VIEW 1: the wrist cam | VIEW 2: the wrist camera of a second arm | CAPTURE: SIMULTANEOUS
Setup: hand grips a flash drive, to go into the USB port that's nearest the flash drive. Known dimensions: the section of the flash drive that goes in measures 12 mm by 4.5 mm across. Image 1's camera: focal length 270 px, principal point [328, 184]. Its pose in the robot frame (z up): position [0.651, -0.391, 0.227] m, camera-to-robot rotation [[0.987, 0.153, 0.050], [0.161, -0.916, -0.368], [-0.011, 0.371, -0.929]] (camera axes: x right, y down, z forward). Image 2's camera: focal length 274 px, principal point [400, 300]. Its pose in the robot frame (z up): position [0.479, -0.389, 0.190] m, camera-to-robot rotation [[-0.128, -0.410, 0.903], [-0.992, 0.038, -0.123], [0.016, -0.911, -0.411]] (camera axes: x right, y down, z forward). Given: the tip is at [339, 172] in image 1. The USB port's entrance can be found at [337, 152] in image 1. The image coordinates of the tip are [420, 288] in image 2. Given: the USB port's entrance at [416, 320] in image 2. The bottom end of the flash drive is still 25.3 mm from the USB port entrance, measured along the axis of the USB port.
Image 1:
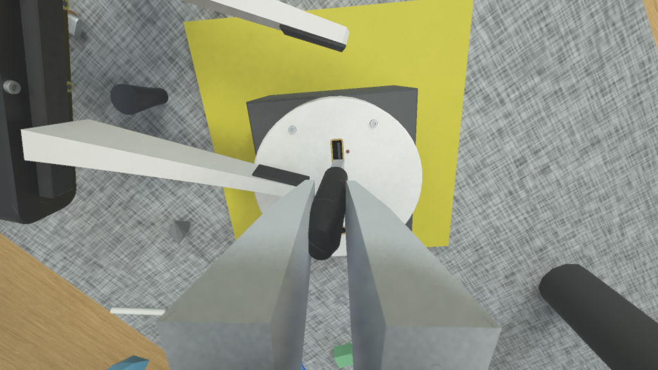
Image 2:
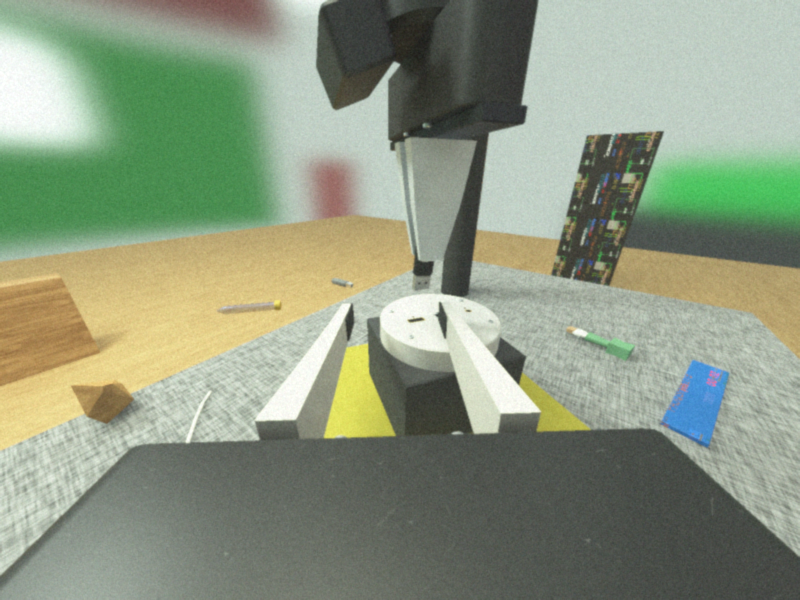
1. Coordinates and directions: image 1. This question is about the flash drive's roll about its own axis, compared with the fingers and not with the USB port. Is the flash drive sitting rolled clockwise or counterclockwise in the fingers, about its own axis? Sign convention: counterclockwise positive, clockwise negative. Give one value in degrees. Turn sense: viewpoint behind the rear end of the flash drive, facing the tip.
5
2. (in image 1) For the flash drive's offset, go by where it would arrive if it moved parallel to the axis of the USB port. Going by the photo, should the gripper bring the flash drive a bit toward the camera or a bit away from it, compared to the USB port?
A bit toward the camera, 2.4 mm.
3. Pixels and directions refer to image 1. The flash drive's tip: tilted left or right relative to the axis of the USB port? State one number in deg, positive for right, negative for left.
7
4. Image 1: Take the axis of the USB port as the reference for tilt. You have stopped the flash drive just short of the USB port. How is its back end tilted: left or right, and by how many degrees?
Left, 7°
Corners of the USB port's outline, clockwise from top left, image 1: [331, 140], [341, 139], [342, 163], [333, 164]
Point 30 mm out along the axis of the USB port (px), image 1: [338, 170]
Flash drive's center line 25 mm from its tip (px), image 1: [332, 198]
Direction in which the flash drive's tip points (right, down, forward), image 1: [0.13, -0.40, 0.91]
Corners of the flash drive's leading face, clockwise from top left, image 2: [411, 288], [426, 286], [429, 289], [414, 290]
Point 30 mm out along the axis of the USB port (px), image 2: [417, 283]
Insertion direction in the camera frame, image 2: [-0.02, 0.91, 0.41]
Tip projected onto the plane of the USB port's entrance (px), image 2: [418, 319]
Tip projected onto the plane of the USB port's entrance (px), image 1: [338, 156]
